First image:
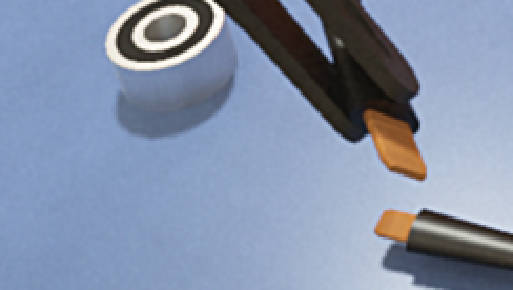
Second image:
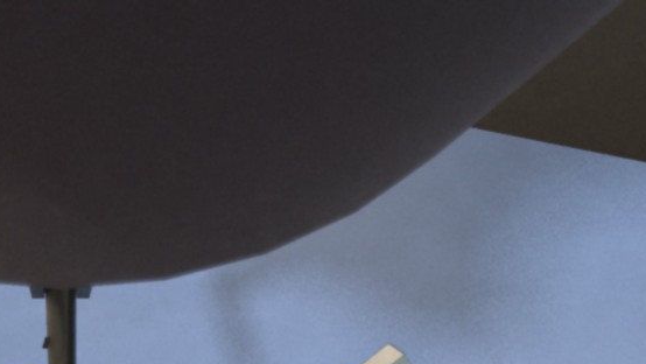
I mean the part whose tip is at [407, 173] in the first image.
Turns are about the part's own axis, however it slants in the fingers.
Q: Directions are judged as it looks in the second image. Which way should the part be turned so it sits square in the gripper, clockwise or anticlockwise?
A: anticlockwise
